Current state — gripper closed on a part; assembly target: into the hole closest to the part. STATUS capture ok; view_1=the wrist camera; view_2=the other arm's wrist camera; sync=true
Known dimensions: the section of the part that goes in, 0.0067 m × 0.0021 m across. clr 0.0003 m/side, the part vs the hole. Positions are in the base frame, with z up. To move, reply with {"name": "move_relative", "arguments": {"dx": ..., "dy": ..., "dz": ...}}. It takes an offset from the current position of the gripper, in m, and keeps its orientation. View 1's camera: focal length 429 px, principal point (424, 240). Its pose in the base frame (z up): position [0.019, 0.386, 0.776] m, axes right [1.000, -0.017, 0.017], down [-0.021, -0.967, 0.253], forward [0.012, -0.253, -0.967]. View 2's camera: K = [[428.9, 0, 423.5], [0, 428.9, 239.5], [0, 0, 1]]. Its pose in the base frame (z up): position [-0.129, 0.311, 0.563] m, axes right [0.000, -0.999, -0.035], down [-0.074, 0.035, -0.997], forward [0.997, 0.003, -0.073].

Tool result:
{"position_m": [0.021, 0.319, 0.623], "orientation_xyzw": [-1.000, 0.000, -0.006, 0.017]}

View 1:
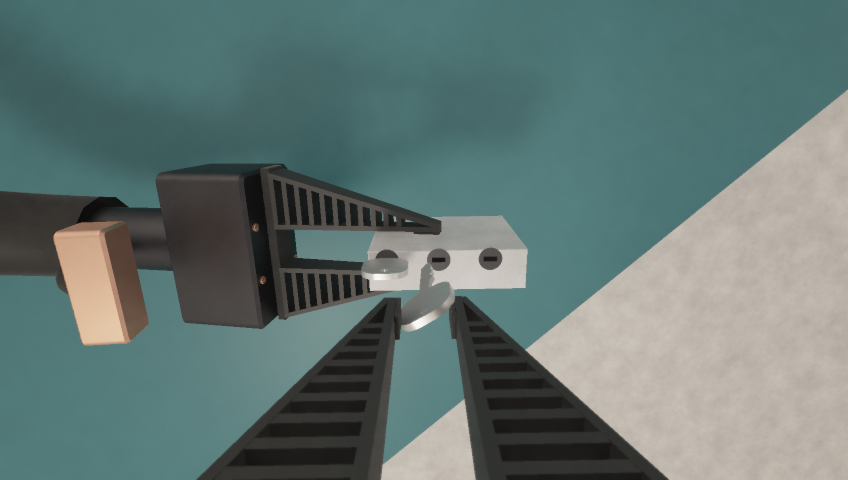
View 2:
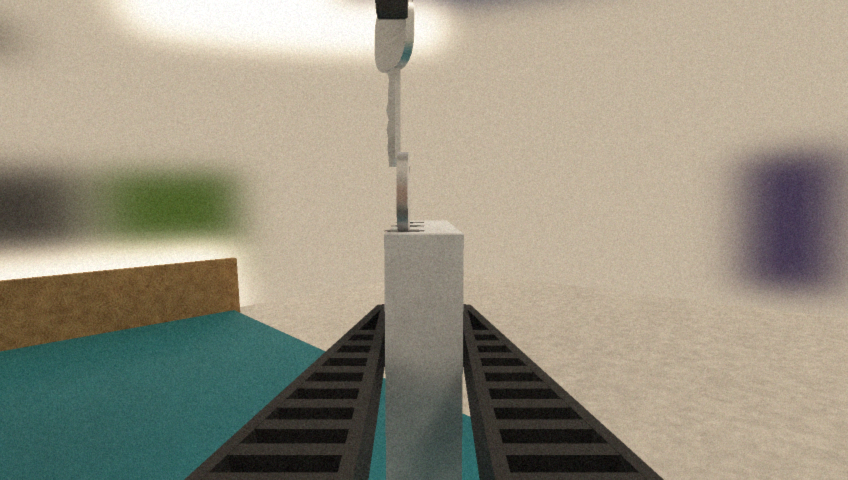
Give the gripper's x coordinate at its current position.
0.021
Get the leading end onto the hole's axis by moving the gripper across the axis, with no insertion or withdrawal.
{"name": "move_relative", "arguments": {"dx": 0.006, "dy": -0.005, "dz": 0.000}}
